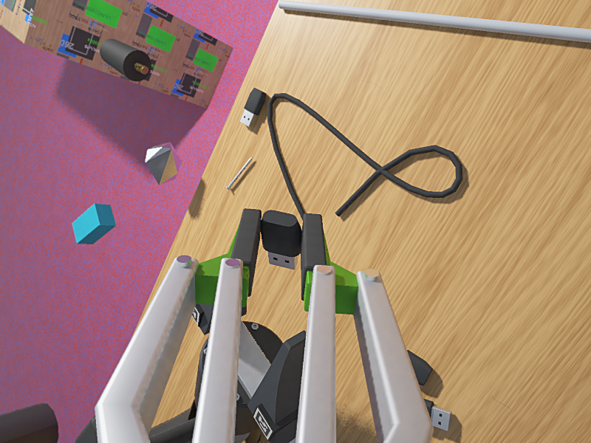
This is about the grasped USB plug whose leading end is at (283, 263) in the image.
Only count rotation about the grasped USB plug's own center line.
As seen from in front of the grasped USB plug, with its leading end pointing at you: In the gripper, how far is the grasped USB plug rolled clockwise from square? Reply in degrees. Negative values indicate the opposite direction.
-14
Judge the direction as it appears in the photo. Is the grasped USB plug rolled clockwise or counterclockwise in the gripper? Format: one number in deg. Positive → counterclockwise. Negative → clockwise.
-14
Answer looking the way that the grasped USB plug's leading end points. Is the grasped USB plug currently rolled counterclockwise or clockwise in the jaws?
clockwise
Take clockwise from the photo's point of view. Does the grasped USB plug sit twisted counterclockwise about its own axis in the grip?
no
